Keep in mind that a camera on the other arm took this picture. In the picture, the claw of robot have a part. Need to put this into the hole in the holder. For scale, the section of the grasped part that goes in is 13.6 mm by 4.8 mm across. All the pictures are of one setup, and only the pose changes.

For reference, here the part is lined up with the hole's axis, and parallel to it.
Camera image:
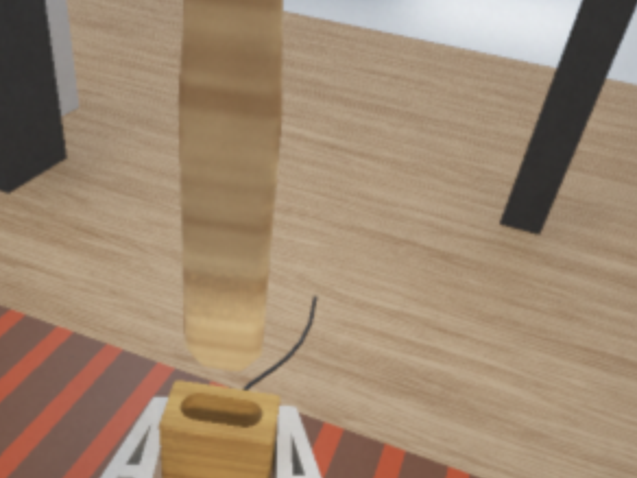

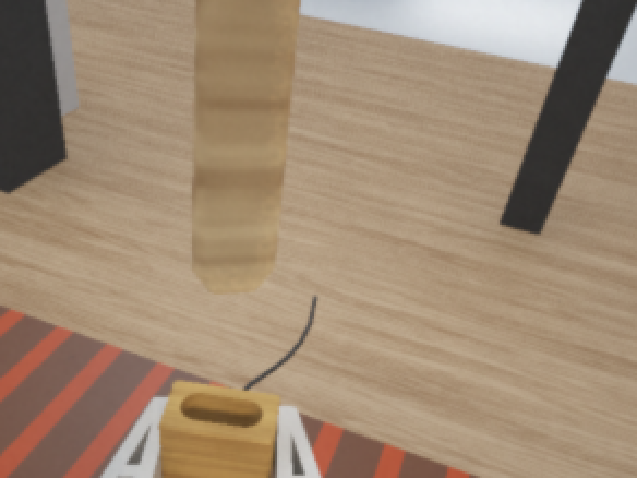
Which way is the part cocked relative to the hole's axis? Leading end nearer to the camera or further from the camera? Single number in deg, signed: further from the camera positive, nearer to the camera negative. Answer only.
-8
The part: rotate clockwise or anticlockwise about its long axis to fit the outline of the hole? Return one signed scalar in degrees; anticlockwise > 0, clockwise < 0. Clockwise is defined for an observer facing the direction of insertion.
-23
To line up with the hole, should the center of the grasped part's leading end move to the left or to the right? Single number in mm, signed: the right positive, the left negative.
-1.2
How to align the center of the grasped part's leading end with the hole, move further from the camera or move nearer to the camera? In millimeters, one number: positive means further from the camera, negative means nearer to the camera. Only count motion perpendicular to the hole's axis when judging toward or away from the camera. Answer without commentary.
-1.5
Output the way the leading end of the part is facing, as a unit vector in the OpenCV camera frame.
[-0.09, 0.85, 0.53]

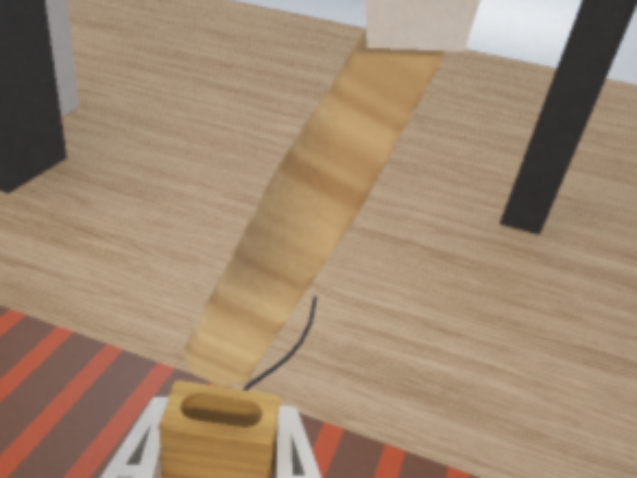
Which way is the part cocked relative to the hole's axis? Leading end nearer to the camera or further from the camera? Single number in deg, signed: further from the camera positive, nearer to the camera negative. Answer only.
+5
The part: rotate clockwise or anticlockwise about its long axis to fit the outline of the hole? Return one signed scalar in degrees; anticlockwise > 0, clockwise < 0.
+1
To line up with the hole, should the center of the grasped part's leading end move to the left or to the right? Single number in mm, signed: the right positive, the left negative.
+2.5
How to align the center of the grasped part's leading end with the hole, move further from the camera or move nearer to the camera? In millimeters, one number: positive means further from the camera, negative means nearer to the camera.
-5.0
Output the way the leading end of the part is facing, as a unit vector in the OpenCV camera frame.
[-0.43, 0.65, 0.62]

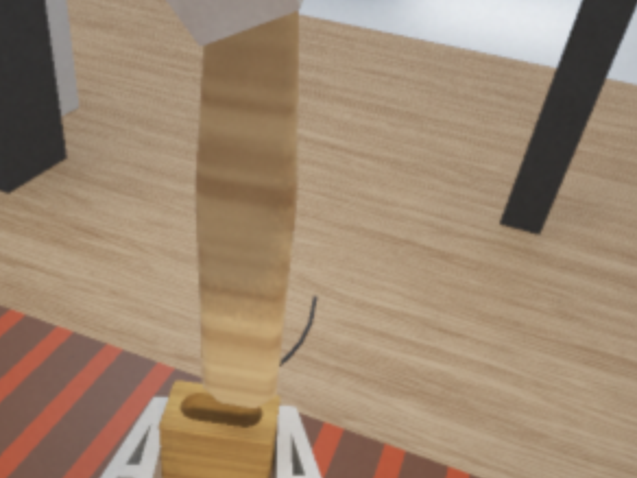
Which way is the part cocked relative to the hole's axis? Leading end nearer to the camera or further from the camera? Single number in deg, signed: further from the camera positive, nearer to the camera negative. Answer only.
+7
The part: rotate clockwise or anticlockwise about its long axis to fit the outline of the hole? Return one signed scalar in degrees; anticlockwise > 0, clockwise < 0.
+2
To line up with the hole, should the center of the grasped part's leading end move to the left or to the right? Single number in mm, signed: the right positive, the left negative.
-3.2
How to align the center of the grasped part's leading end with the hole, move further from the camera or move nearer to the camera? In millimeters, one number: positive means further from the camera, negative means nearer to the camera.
+0.4
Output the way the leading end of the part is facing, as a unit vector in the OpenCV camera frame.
[-0.08, 0.69, 0.72]

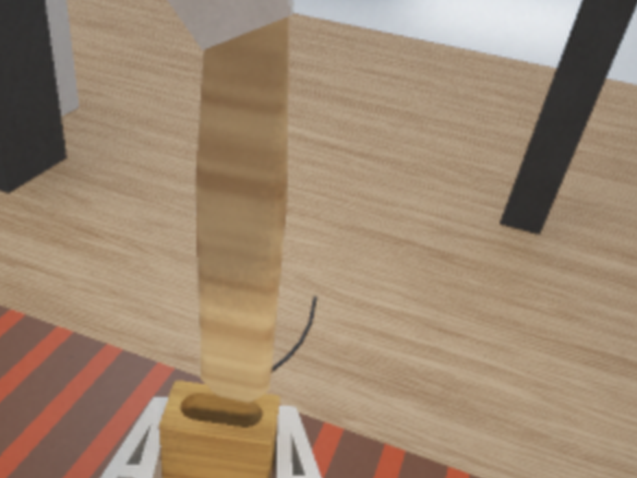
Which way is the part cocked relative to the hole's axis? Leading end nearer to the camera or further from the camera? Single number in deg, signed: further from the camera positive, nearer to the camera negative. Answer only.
+3
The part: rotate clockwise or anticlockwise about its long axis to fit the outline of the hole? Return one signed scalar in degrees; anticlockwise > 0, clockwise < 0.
+5
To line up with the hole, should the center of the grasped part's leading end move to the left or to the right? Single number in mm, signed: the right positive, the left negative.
-2.4
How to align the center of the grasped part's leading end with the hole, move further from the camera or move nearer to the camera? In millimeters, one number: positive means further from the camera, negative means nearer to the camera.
-4.0
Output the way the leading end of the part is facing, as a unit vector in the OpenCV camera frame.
[-0.08, 0.73, 0.68]

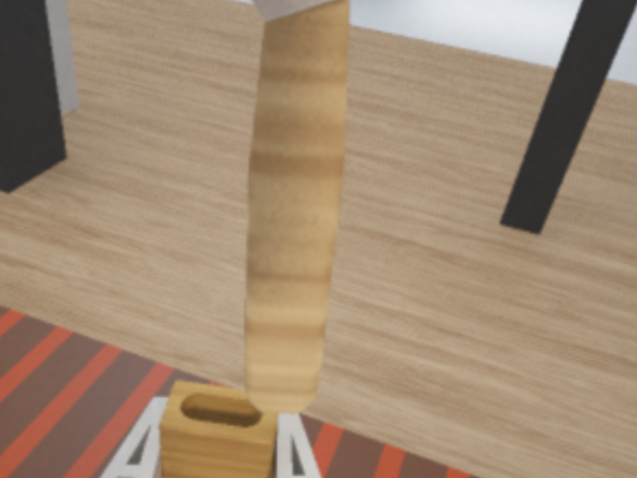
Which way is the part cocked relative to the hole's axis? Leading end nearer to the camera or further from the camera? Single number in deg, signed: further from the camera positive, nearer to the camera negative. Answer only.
-4
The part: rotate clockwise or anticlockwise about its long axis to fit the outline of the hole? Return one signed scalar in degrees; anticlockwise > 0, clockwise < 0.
-5
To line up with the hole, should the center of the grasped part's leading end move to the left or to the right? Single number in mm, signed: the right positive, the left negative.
-10.6
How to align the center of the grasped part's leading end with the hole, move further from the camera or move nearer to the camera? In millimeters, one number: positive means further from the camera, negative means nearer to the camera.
+1.5
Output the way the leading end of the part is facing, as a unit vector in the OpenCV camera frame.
[-0.06, 0.81, 0.58]

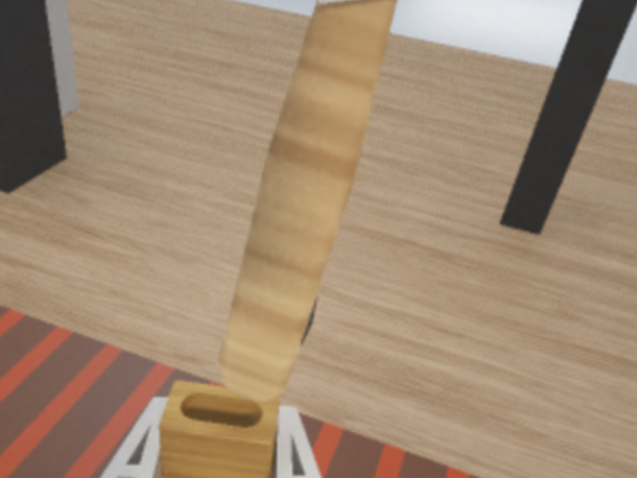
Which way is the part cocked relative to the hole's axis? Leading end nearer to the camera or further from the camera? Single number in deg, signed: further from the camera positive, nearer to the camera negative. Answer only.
-5
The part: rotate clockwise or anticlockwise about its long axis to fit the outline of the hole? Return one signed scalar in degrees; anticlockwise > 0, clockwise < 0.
+10
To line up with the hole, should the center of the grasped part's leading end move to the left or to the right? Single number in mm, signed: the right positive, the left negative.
-4.6
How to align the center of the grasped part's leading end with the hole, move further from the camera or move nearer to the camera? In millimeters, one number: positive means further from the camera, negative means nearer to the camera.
-1.8
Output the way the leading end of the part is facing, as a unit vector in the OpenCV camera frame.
[-0.24, 0.80, 0.55]

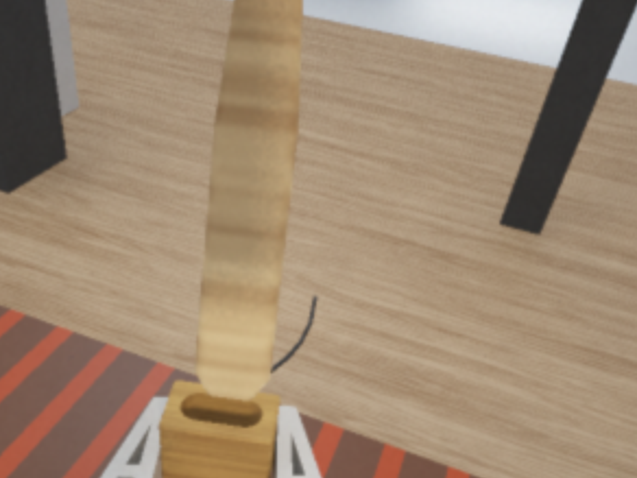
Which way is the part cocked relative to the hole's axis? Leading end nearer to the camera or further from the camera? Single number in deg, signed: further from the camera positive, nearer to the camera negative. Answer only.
-24
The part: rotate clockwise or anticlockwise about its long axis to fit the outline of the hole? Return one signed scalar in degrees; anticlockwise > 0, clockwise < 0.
0
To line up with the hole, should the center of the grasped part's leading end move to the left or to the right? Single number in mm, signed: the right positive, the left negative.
-1.4
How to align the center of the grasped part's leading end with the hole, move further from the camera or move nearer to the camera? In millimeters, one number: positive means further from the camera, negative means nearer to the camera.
+2.3
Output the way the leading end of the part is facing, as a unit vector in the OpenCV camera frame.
[-0.12, 0.96, 0.26]
